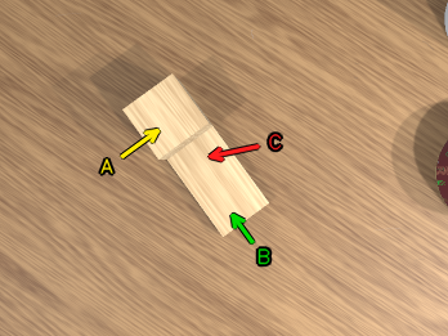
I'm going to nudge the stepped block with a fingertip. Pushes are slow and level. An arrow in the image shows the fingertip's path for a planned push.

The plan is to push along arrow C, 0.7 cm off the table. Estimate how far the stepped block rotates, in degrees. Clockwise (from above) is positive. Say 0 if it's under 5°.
22
